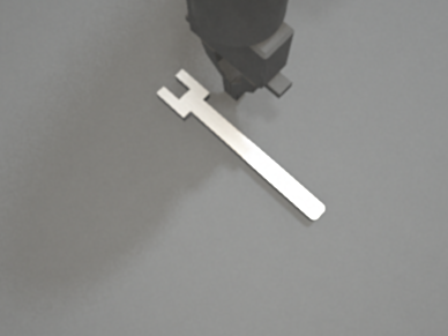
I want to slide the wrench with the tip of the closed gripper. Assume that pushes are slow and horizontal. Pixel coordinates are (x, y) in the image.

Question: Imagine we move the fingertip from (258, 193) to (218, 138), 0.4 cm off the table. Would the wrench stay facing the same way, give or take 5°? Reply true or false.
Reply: true
